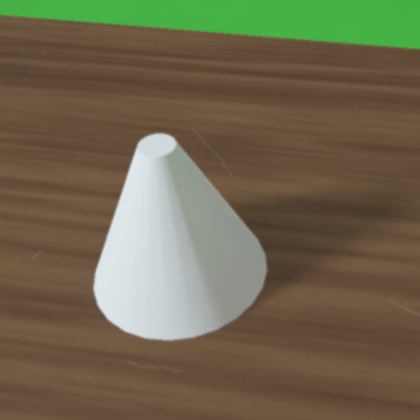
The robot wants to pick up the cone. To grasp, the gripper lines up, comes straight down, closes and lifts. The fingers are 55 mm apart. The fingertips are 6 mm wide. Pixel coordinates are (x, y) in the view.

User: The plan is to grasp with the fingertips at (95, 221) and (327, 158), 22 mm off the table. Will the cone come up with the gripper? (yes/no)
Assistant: yes
